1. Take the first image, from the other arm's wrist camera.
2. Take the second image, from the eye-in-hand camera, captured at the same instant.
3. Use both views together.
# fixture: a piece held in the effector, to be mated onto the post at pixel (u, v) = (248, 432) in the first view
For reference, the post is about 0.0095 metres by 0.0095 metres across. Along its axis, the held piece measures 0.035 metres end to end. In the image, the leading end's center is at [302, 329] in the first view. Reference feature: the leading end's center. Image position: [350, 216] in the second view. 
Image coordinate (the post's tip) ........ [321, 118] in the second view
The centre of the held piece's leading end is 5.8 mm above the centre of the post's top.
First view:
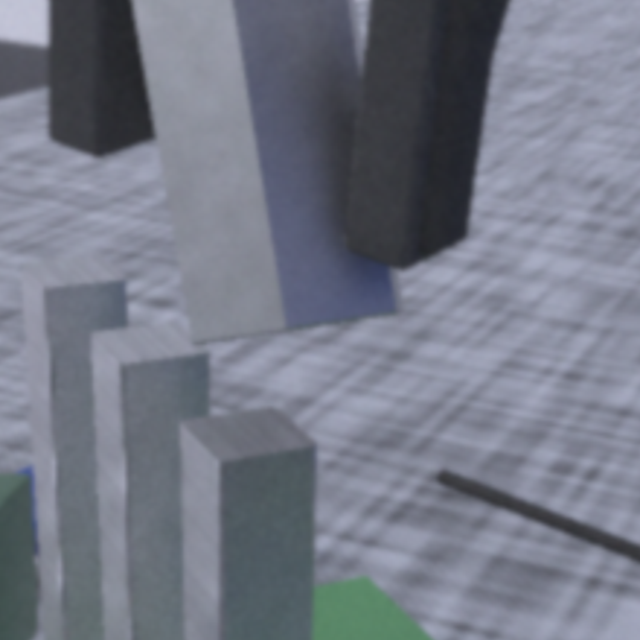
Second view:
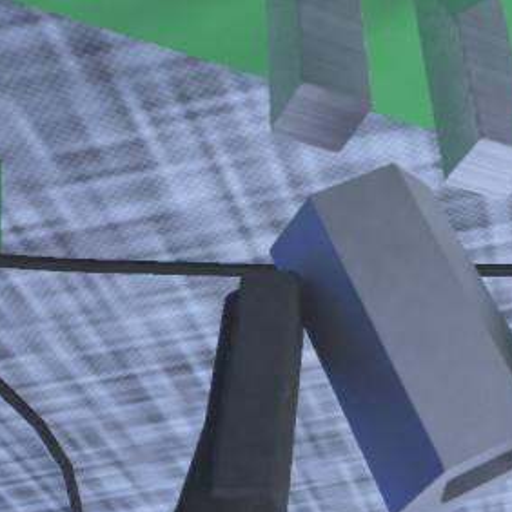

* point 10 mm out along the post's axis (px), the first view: [248, 325]
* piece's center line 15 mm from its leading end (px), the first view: [275, 167]
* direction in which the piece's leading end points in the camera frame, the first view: [0.15, 0.98, 0.12]
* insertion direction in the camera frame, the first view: [-0.06, 0.90, 0.43]
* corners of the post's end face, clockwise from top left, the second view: [302, 81], [375, 104], [338, 153], [268, 133]
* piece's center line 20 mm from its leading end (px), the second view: [422, 356]
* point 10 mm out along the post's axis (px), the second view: [326, 182]
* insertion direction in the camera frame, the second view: [-0.12, -0.71, 0.69]
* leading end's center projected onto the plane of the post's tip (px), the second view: [346, 180]
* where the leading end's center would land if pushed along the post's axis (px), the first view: [301, 387]
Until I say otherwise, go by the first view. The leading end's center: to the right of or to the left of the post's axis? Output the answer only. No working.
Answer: right
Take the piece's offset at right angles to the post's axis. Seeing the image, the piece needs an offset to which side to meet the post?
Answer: The left
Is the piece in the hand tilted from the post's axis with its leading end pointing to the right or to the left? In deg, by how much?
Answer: right, 10.1 degrees
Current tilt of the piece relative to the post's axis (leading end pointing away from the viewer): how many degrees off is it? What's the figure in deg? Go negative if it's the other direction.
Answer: -20.1
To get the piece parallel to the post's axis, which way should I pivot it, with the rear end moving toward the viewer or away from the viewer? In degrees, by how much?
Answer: toward, 20.1 degrees
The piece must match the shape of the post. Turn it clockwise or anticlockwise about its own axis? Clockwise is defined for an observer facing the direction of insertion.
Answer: clockwise
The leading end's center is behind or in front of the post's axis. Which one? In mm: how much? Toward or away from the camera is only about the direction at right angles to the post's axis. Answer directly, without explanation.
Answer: behind, 11 mm
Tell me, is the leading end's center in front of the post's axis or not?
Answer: no
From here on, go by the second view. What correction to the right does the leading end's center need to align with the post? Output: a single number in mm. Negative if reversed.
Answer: -2
